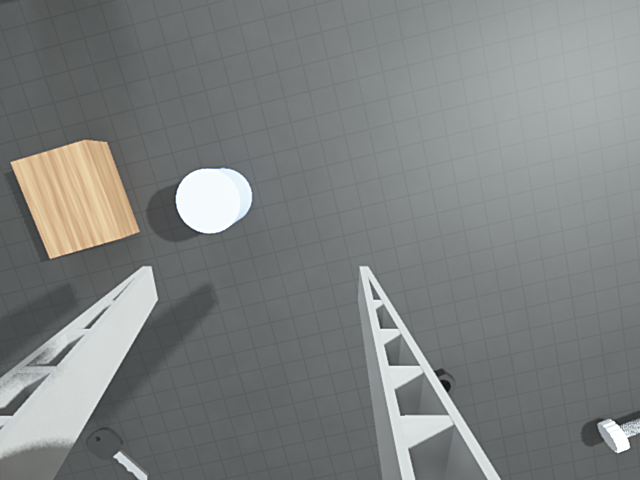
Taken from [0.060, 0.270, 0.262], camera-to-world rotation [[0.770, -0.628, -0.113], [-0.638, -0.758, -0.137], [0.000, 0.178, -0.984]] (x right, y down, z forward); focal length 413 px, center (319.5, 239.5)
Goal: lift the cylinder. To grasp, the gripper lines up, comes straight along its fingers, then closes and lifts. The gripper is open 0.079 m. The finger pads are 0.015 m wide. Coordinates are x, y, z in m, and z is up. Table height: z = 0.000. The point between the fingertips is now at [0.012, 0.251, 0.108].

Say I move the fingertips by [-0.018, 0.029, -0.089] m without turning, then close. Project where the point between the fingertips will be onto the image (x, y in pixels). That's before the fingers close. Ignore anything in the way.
[223, 224]

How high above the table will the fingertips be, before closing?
0.019 m

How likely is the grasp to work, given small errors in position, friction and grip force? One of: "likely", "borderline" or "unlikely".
borderline

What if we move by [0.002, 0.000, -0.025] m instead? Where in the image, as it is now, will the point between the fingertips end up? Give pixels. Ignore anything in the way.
[268, 265]

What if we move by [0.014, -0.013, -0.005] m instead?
[305, 282]

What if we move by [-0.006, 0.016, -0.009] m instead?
[223, 257]

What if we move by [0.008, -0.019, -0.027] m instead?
[307, 286]

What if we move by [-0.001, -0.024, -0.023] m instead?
[297, 310]

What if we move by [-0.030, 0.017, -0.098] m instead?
[226, 248]
